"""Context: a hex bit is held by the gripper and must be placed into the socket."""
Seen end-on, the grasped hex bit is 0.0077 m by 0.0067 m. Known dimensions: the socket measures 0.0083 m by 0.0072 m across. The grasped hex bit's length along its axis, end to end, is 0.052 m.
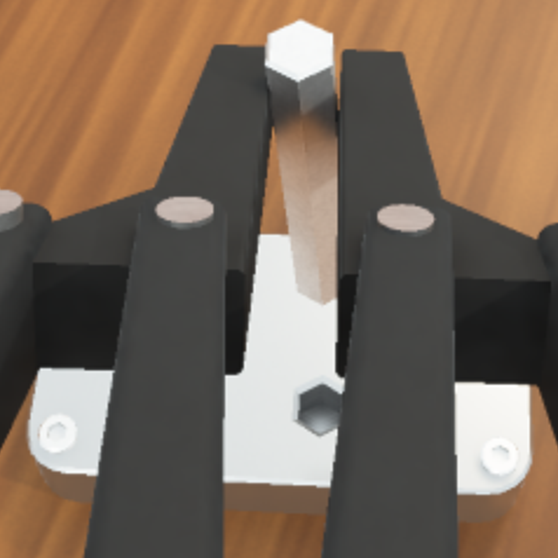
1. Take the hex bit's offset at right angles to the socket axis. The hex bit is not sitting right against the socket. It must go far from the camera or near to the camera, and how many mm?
Far from the camera, by 1 mm.
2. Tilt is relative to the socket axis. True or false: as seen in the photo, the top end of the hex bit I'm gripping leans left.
True
